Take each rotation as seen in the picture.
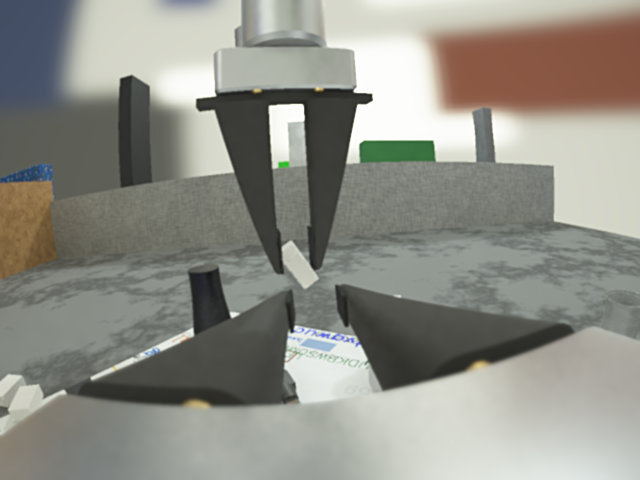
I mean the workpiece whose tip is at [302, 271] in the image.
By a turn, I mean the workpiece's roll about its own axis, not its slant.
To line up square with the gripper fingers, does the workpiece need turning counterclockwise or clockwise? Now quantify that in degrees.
32° clockwise
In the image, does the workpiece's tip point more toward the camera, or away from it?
Toward
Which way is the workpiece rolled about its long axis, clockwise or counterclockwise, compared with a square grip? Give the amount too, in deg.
32° counterclockwise
